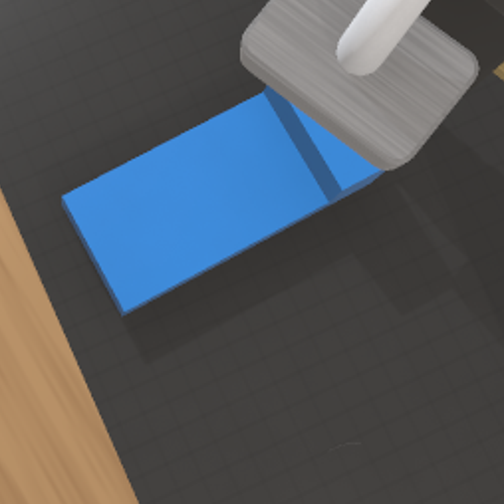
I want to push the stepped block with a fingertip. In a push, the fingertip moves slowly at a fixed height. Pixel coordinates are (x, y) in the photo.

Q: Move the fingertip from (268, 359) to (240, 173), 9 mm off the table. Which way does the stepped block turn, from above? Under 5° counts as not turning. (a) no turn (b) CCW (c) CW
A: a

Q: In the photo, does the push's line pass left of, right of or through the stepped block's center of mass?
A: Through it
